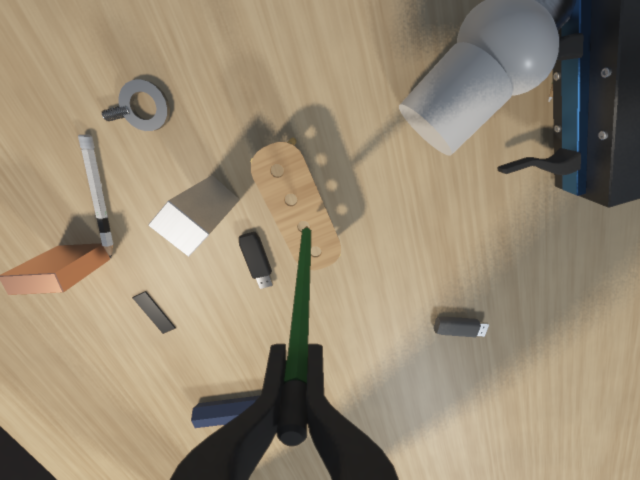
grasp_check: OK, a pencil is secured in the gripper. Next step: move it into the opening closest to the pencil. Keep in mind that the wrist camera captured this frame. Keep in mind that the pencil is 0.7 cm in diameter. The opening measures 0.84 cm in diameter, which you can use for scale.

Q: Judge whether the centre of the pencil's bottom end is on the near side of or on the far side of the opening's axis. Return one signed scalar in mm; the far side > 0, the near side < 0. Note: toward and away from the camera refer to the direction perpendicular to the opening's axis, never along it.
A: -4.7
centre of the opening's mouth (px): [303, 226]
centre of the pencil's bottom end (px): [307, 226]
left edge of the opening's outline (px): [297, 226]
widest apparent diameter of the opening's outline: 12 px
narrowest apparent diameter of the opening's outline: 11 px
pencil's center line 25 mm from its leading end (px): [305, 241]
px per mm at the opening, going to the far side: 1.4
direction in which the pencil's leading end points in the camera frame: [0.00, -0.39, 0.92]
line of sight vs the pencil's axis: 20°
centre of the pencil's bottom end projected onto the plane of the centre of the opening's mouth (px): [307, 220]
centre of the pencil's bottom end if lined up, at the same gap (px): [303, 232]
